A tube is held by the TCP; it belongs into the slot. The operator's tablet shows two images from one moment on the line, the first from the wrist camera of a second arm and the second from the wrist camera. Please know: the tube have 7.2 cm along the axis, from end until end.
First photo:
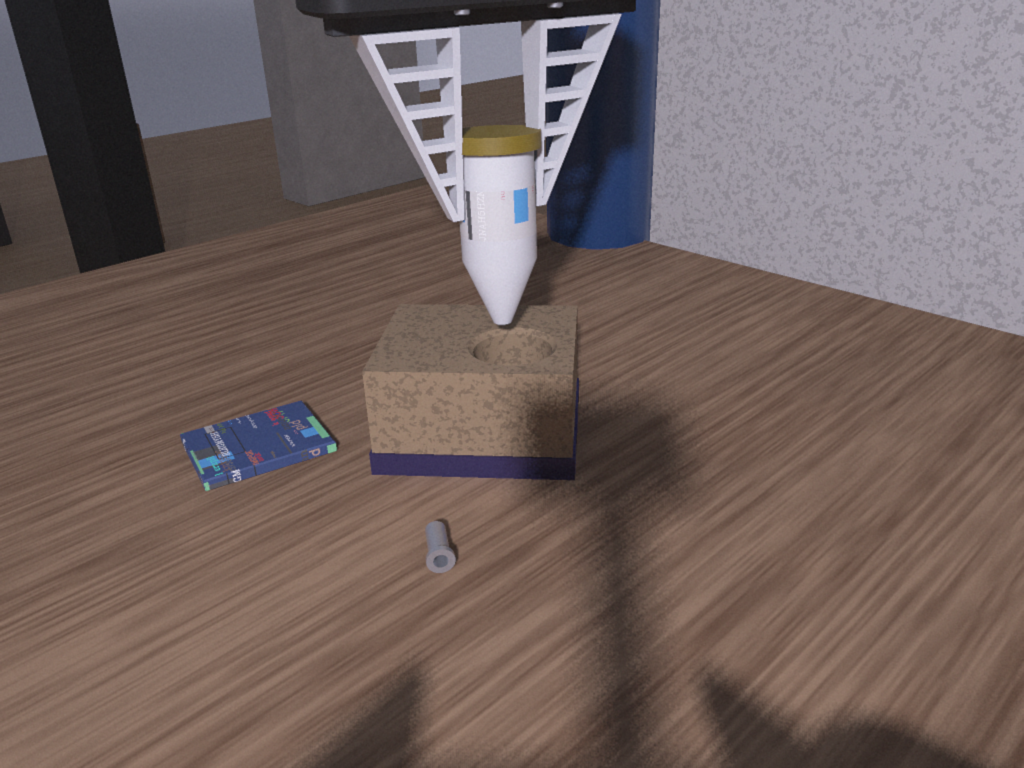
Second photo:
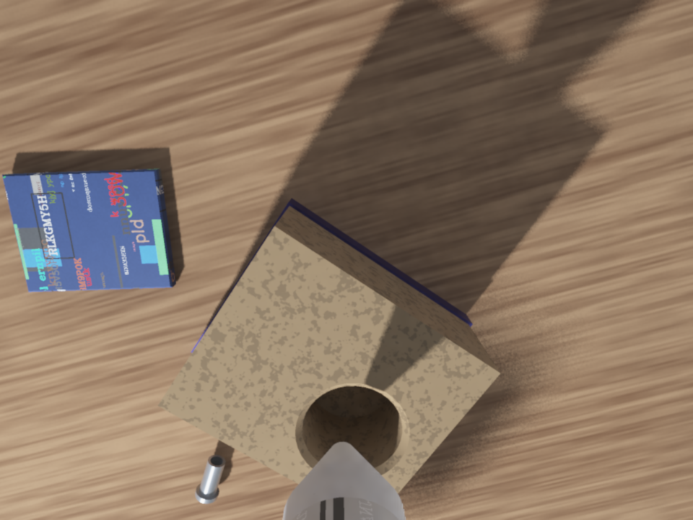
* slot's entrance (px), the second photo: (352, 434)

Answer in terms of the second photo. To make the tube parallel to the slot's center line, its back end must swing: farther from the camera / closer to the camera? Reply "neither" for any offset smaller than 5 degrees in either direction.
neither
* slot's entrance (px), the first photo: (512, 345)
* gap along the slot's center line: 10.6 mm
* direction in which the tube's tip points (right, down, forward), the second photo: [-0.02, -0.21, 0.98]
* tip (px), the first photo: (502, 321)
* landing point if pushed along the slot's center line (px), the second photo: (342, 430)
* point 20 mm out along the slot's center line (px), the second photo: (353, 481)

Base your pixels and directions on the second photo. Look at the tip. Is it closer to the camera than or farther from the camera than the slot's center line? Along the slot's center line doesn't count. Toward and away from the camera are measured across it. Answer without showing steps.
closer

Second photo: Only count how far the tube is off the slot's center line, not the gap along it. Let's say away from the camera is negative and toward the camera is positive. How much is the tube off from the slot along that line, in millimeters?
+1.6 mm

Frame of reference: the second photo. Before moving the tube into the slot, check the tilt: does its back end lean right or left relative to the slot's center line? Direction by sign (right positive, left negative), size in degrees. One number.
1
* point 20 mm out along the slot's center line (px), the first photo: (511, 298)
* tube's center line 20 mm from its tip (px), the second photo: (343, 503)
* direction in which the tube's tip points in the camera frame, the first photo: [0.04, 0.91, 0.41]
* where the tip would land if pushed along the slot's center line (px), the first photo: (503, 345)
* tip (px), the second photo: (342, 452)
